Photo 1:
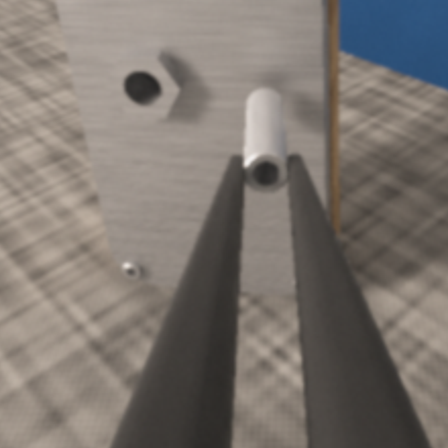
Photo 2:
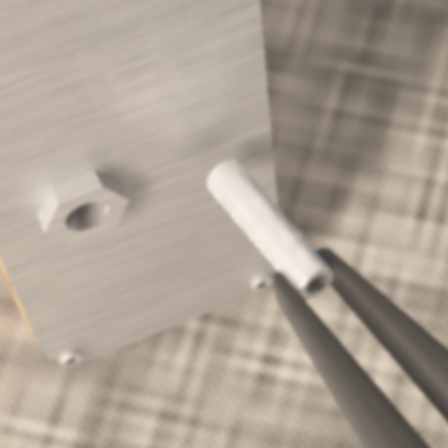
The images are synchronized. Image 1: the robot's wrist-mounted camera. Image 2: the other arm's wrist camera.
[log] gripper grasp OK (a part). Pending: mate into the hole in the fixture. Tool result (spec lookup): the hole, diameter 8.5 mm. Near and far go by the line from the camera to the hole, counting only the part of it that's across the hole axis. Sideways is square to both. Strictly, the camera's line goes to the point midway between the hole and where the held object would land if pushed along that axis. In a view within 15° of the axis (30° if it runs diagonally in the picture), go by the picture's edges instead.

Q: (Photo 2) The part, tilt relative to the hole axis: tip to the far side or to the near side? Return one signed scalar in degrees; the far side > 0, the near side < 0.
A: +7
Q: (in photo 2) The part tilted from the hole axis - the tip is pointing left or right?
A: Left
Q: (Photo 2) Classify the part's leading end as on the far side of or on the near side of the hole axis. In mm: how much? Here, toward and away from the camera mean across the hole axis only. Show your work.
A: Photo 2: tip at [224, 176], hole at [87, 216]
Photo 1: tip at [265, 105], hole at [142, 88]
Let g be the gap along the axis, d the offset away from photo 2's camera, and s the offset to the right in photo 2
s ≈ 26.4 mm
In photo 2 it looks 3.0 mm out along the axis: 0.85 g + 0.53 d - 0.03 s = 3.0
In photo 1 it looks 22.7 mm across the axis (right is positive): 0.7 d + 0.71 s = 22.7
Solving: g = 0.9 mm, d = 5.7 mm
Final answer: Far side, 5.7 mm
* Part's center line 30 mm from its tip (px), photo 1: [266, 169]
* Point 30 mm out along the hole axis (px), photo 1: [87, 167]
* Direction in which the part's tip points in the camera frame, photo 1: [-0.03, -0.36, 0.93]
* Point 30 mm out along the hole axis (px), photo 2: [146, 349]
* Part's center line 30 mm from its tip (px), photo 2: [312, 279]
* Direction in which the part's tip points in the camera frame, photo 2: [-0.56, -0.69, 0.46]
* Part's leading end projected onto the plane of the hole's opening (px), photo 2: [222, 172]
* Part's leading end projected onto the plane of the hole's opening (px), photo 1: [266, 102]
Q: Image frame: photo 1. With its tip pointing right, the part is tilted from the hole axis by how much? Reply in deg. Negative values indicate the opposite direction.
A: -5
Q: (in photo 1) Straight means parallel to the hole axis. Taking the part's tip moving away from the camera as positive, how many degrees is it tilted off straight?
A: 12°
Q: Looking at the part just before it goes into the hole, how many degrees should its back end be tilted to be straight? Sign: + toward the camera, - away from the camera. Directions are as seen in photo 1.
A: -12°
